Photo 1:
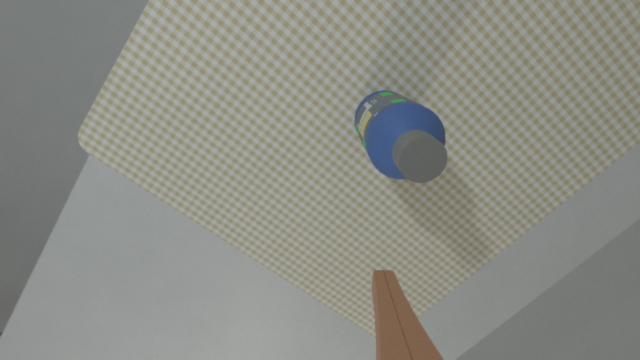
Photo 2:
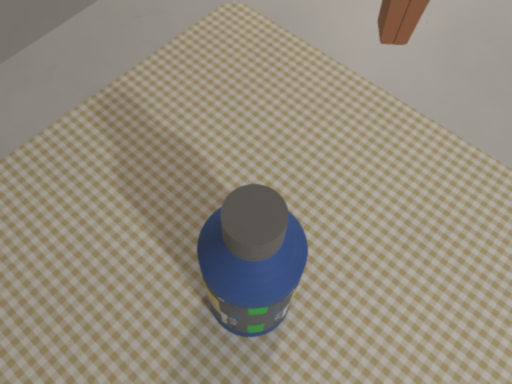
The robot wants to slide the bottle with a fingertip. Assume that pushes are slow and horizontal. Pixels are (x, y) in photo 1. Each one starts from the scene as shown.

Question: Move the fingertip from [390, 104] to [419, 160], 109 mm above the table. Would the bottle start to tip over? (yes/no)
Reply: yes

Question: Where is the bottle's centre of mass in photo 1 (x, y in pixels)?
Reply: [395, 132]

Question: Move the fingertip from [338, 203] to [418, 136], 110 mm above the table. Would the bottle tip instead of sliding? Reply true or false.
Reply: true
